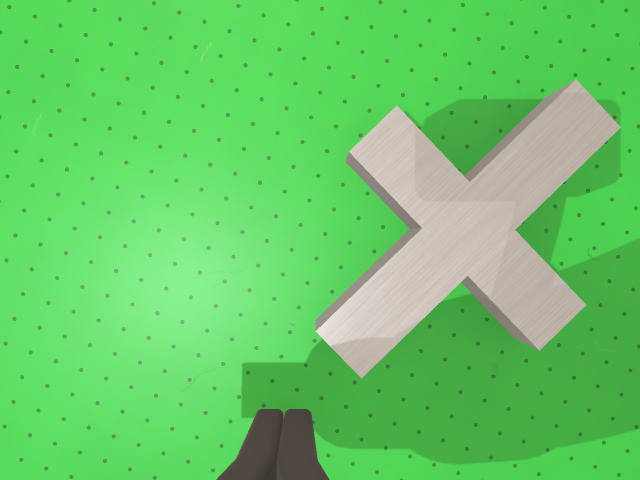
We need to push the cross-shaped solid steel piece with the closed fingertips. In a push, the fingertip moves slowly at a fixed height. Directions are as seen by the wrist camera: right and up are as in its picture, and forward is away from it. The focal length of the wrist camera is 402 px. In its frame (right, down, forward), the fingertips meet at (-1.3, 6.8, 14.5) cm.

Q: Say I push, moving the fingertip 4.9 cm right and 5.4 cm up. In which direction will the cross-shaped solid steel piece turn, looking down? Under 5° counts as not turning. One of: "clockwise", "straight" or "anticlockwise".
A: straight
